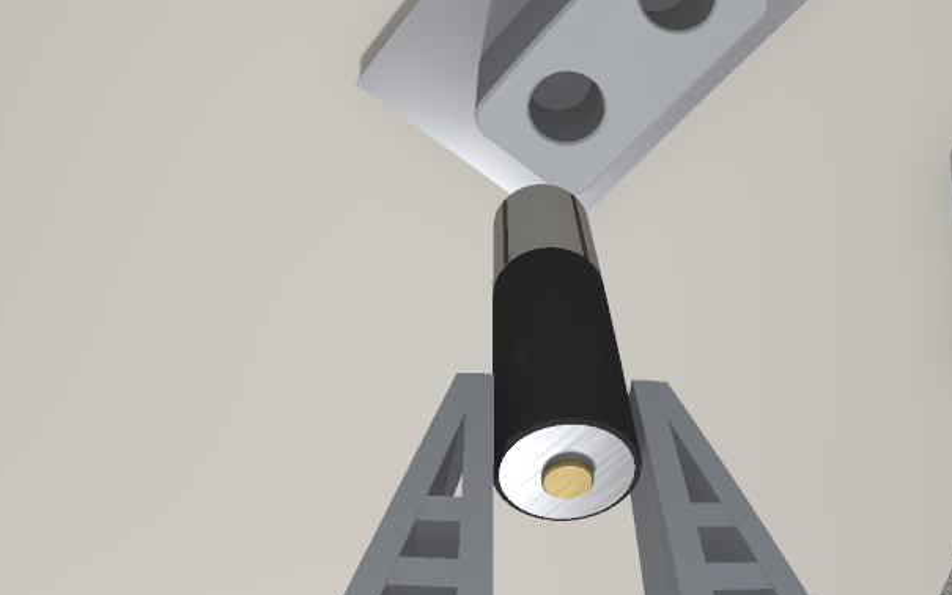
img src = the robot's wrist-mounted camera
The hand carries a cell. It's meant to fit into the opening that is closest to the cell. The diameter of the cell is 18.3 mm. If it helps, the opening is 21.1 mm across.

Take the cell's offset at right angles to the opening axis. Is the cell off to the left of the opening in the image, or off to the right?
It's off to the left.
